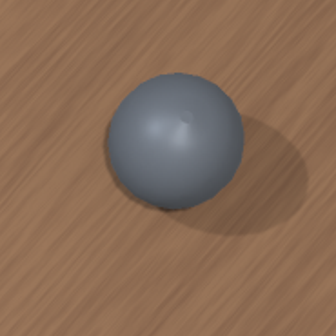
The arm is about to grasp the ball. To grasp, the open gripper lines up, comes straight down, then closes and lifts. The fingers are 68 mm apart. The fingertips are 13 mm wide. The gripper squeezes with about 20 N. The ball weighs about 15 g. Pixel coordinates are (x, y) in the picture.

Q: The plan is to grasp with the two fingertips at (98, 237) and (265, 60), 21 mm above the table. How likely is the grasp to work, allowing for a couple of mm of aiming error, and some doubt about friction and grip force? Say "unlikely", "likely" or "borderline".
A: likely
